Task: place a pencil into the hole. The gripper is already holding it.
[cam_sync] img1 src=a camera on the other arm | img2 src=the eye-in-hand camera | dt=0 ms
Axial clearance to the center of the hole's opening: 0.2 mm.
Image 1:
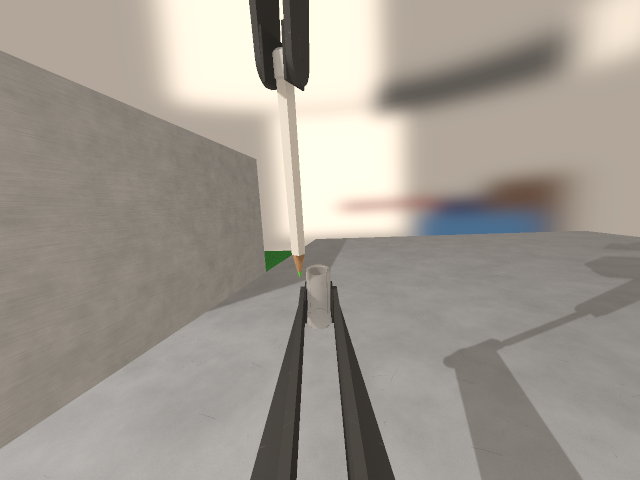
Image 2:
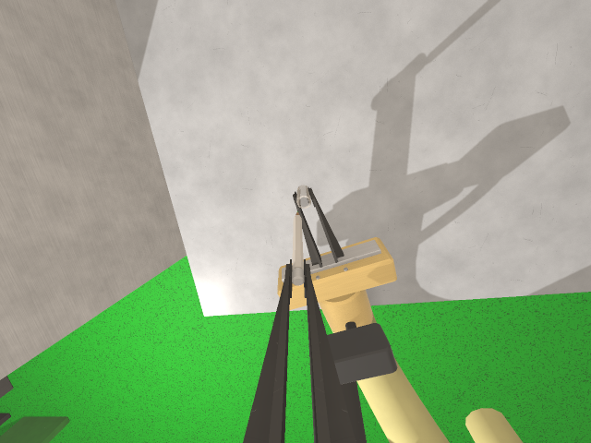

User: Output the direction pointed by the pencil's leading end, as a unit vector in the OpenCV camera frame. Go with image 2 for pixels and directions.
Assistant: [0.00, -0.47, 0.88]

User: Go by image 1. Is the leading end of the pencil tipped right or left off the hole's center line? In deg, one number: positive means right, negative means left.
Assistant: 1

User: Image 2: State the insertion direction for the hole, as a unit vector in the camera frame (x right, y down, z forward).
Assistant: [0.00, -0.44, 0.90]

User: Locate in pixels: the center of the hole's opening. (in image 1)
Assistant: (318, 270)

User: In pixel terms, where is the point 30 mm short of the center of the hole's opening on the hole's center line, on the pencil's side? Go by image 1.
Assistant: (316, 218)

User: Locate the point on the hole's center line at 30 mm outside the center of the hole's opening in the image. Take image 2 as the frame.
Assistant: (305, 214)

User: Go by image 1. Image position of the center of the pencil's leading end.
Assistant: (300, 276)

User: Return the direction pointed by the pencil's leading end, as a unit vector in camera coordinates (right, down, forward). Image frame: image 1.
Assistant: [0.04, 0.92, 0.39]

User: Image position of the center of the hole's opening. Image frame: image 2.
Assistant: (304, 202)

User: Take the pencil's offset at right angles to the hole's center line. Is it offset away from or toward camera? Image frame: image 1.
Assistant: Toward

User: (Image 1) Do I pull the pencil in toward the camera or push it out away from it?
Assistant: Push it out away from the camera, 6.8 mm.

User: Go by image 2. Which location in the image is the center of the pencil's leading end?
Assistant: (297, 211)

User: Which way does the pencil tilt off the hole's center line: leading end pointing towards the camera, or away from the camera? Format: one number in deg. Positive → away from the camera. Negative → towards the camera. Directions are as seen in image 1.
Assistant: 2

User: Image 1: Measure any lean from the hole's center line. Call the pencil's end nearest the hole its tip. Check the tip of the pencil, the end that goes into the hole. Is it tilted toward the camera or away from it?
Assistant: Away from it

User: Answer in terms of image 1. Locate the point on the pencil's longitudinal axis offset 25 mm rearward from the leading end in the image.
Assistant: (296, 232)

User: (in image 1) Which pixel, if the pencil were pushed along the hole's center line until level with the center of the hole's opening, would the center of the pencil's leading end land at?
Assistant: (300, 276)

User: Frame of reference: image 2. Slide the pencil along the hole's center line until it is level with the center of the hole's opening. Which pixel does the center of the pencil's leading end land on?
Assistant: (297, 211)

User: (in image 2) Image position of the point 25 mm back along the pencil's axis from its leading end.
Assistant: (297, 223)

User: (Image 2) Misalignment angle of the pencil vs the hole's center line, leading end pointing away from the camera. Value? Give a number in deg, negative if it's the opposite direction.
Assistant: -2
